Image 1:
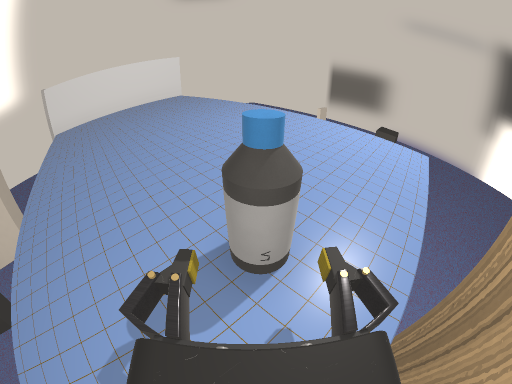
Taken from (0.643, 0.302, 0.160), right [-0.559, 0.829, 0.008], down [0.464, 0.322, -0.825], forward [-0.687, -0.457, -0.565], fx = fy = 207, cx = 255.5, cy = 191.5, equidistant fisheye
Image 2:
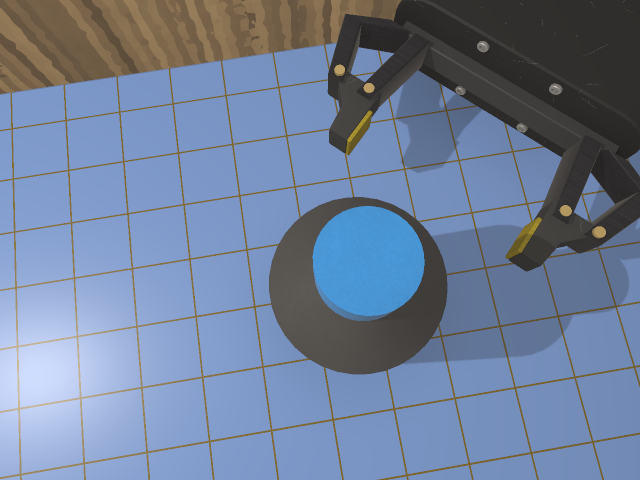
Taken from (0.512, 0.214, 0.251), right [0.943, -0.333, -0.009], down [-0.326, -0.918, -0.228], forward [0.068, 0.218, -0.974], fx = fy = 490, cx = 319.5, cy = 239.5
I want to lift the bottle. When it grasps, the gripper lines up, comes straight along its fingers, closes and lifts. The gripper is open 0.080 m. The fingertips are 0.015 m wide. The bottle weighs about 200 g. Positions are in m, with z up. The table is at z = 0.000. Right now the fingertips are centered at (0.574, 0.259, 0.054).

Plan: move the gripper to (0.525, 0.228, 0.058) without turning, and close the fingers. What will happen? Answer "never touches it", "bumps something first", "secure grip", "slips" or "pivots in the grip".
secure grip

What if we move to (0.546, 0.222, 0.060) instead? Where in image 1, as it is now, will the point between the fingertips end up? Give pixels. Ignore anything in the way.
(240, 207)

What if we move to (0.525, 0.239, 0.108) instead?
(276, 145)
